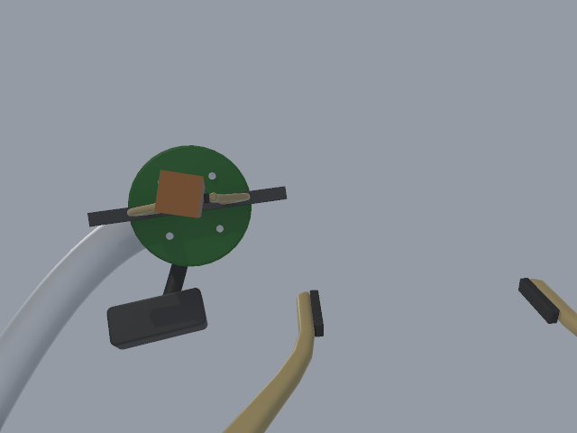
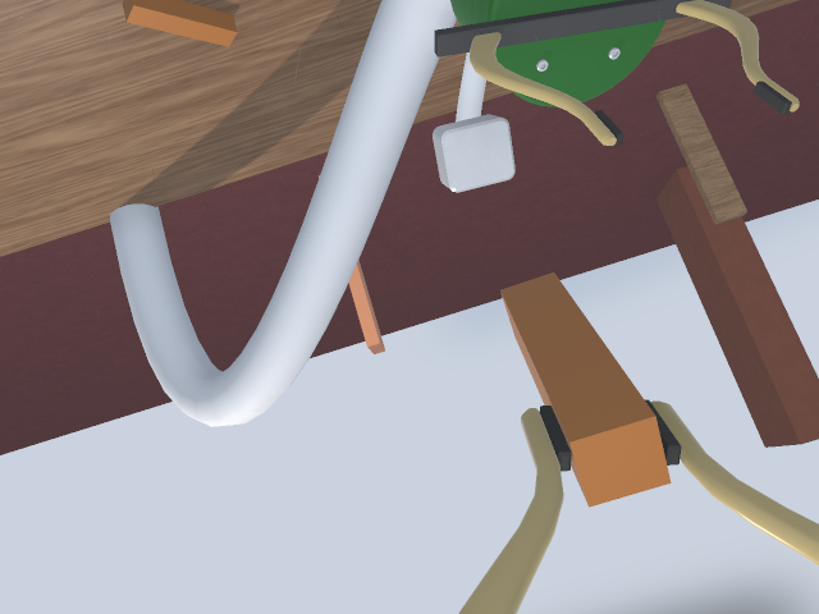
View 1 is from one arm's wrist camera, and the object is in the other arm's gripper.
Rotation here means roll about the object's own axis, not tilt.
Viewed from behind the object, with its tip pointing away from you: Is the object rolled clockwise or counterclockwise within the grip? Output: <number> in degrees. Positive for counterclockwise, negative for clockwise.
+16.3

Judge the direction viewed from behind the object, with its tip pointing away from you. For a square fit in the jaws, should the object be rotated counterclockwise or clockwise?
Clockwise

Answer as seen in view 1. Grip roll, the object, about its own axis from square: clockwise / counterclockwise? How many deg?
16.3° clockwise
